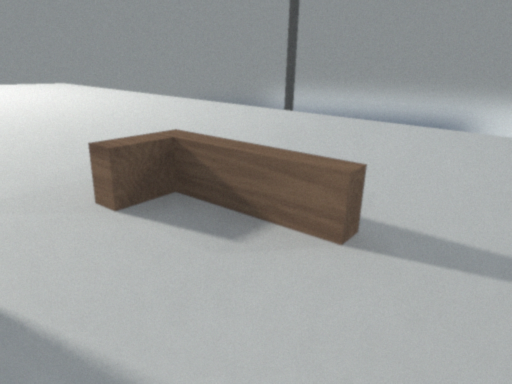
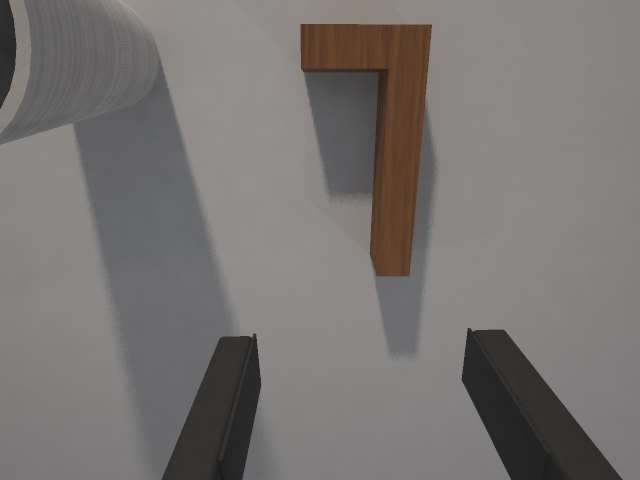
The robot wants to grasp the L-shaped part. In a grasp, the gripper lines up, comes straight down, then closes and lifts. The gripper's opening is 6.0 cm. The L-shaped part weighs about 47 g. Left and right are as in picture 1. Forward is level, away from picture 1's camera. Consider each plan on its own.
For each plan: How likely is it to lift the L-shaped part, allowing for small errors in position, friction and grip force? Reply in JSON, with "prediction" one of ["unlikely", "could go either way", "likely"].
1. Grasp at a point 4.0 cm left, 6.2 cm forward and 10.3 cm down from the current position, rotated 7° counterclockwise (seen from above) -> {"prediction": "likely"}
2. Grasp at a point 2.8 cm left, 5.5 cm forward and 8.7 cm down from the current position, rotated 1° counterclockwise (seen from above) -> {"prediction": "could go either way"}
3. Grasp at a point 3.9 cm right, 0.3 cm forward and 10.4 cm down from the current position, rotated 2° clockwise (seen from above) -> {"prediction": "unlikely"}
